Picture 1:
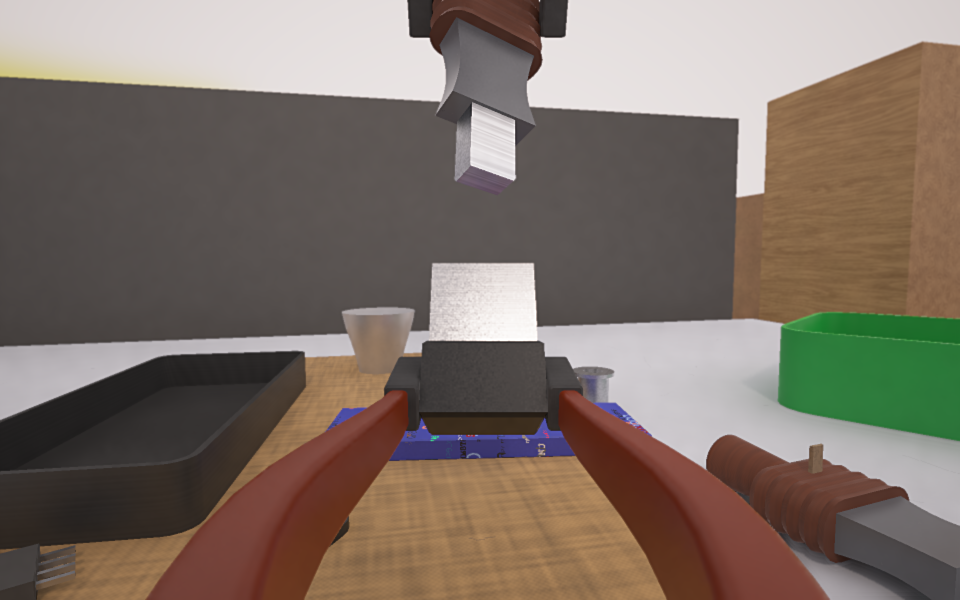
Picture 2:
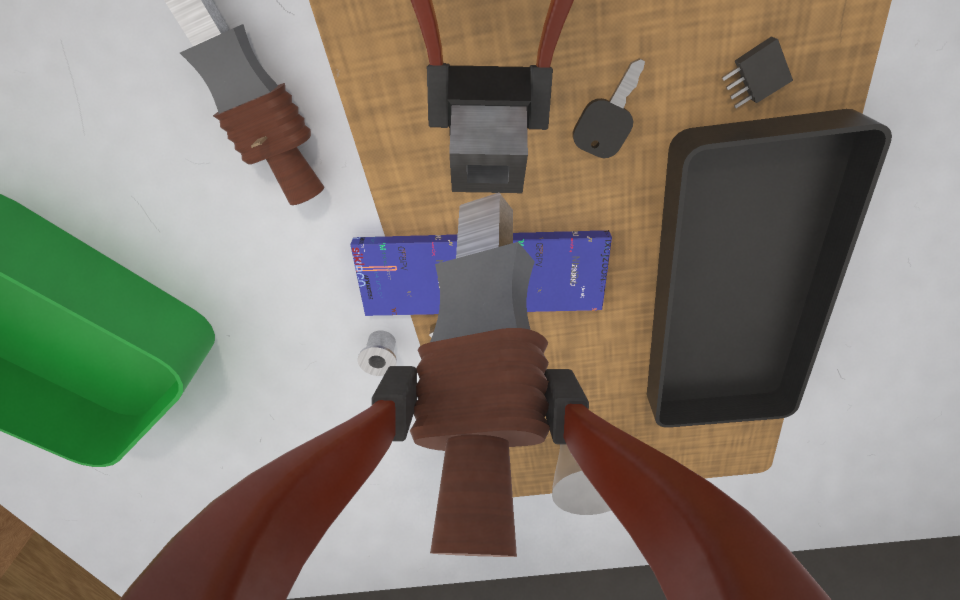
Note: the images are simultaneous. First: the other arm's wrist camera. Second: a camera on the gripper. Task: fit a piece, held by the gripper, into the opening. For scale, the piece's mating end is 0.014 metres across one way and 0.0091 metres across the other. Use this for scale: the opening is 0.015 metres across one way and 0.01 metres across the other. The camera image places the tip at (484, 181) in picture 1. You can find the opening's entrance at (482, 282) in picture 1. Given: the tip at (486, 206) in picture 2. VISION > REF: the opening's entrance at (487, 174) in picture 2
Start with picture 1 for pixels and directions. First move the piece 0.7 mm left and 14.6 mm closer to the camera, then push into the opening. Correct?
No. That move goes the wrong way. Swing the piece's back end 3° farther from the camera, pivoting on its tip. Twist it 30° clockwise, as seen from its back end. Move the piece 0.7 mm left and 14.6 mm farther from the camera. Then slide it straight in.

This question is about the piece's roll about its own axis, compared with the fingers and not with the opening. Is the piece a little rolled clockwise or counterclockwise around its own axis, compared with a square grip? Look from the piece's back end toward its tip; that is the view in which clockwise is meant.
counterclockwise

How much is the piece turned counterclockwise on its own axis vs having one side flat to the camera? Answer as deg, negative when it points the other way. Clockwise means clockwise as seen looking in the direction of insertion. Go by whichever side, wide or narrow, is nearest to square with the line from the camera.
29
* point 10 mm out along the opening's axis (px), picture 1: (482, 251)
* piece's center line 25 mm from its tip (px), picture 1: (486, 108)
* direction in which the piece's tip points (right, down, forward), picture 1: [-0.02, 0.93, -0.36]
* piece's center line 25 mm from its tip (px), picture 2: (483, 275)
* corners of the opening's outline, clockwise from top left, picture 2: (466, 164), (509, 165), (508, 183), (466, 182)
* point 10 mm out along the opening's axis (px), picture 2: (487, 197)
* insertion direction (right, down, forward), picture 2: [0.02, -0.91, 0.41]
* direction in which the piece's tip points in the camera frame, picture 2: [0.04, -0.89, 0.46]
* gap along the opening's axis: 23.7 mm
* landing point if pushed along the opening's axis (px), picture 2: (487, 146)
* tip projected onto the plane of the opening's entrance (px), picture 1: (485, 256)
